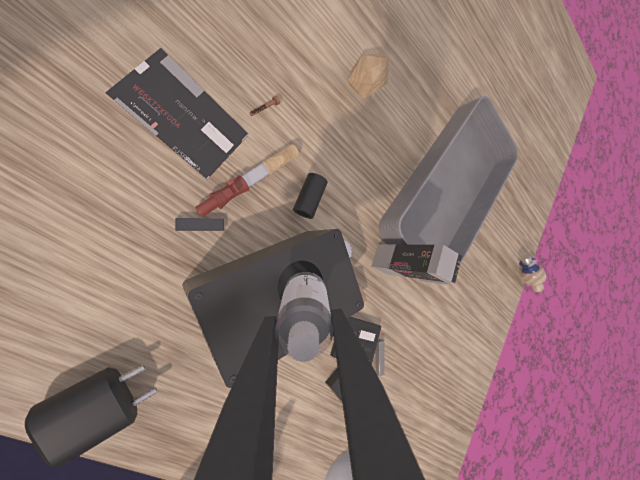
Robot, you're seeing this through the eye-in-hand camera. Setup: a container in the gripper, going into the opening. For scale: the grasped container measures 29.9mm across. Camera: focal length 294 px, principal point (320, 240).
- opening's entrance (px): (301, 285)
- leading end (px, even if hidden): (305, 291)
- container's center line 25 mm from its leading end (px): (305, 304)
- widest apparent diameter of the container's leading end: 36 px
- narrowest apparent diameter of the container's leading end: 34 px
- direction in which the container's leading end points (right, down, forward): [-0.04, -0.17, 0.98]
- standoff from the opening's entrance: 6.3 mm
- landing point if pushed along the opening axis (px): (301, 289)
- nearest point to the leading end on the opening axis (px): (305, 286)
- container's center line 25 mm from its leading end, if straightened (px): (322, 296)
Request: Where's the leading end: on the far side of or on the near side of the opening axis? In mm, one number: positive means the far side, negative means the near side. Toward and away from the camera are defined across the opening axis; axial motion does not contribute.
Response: +1.2
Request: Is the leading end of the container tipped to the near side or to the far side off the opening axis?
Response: far side
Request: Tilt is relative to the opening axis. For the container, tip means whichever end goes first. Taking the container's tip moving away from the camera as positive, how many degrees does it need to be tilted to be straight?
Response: -21.7°
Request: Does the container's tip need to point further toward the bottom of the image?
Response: Yes
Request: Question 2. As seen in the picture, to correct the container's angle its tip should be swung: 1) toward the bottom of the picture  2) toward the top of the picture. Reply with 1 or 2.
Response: 1
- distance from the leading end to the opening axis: 3.0 mm
